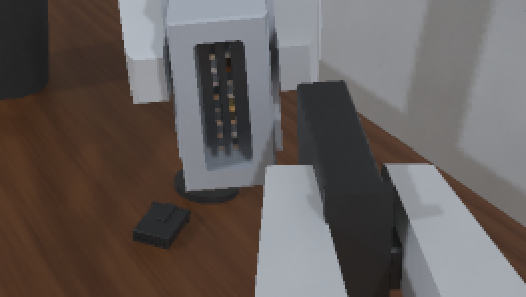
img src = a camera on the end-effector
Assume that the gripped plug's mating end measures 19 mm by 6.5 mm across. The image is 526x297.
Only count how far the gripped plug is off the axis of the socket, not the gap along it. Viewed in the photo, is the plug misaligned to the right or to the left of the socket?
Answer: Right
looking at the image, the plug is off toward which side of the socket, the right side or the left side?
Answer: the right side
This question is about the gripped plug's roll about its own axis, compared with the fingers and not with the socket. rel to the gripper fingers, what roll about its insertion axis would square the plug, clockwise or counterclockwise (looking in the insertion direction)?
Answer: clockwise
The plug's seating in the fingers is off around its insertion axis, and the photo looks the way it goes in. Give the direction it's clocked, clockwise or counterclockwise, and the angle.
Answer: counterclockwise, 4°
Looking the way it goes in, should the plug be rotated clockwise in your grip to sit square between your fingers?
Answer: Yes
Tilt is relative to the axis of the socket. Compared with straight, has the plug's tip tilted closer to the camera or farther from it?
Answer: Closer to the camera.
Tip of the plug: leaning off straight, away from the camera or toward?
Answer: Toward
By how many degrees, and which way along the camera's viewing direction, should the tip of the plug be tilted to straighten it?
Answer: 2° away from the camera
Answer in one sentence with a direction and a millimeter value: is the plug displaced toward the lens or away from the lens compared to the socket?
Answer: It is displaced 5.9 mm away from the lens.
